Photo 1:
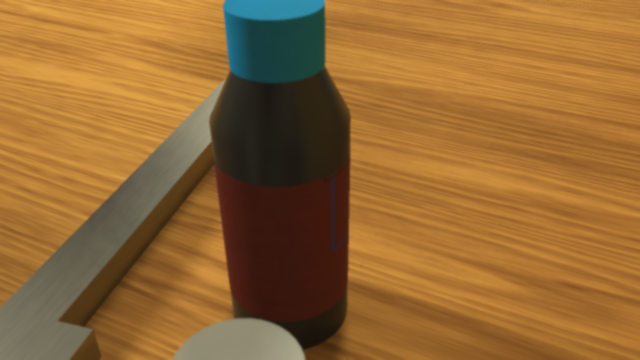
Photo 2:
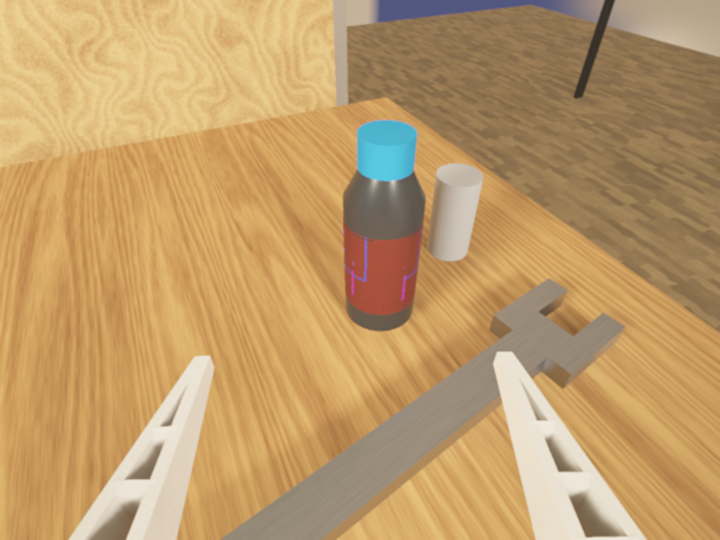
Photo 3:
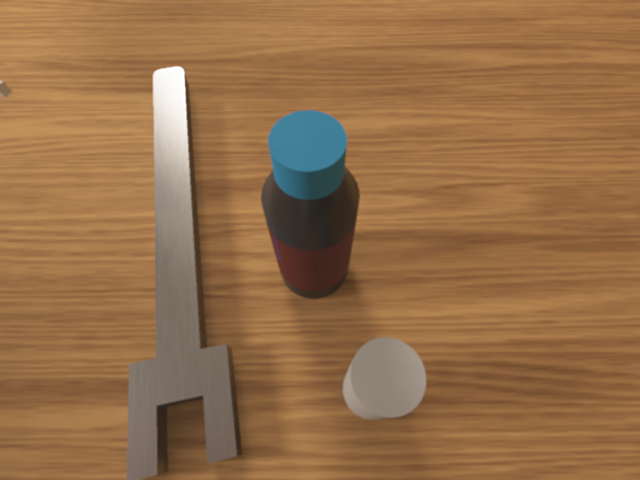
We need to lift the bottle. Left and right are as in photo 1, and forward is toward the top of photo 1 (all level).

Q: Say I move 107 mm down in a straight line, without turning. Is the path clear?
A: No
